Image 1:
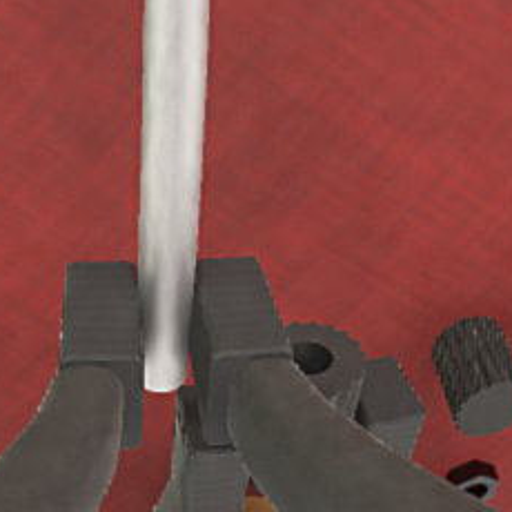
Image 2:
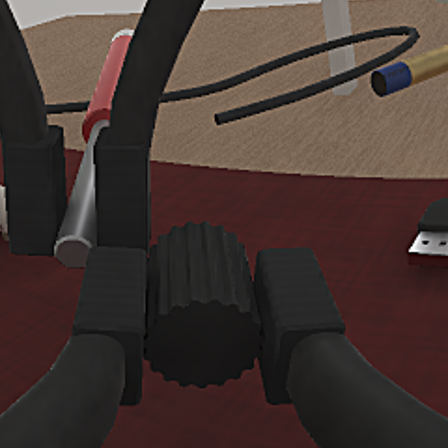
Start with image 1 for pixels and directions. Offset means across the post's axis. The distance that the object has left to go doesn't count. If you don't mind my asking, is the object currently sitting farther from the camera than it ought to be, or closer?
farther

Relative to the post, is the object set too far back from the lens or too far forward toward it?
Too far back from the lens, 6 mm.

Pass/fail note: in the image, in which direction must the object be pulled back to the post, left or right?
Left

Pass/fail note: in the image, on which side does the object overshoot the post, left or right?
Right
